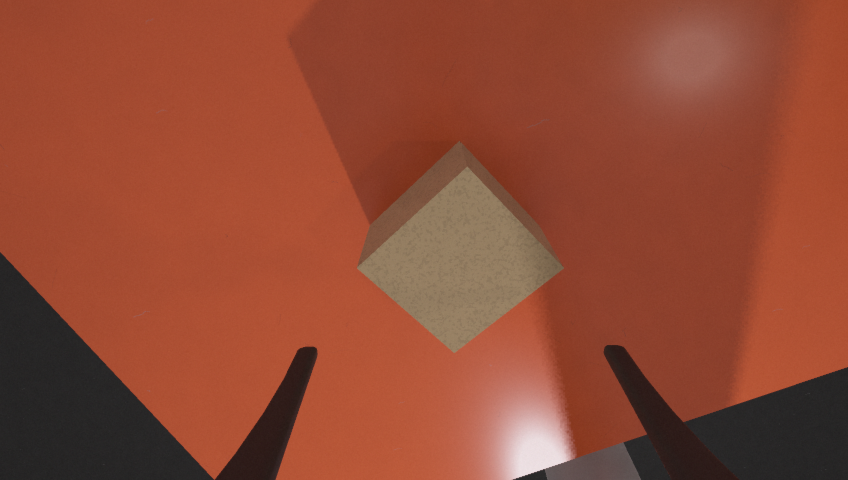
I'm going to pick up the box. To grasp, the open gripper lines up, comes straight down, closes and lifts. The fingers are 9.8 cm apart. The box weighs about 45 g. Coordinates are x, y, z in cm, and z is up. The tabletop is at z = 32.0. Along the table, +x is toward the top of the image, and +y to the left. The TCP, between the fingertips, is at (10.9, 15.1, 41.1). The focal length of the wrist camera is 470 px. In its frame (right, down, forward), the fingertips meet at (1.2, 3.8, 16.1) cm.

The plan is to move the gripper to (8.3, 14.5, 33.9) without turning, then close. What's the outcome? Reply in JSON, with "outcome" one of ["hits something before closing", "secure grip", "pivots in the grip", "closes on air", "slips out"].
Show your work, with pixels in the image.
Open fingertips: (364, 306) and (558, 304)
Their height above the table: 1.9 cm
Way in: clear.
The fingers overlap it by 2.9 cm from their tips.
They meet a corner or a slope.
That's too steep for friction to hold.
Answer: {"outcome": "slips out"}
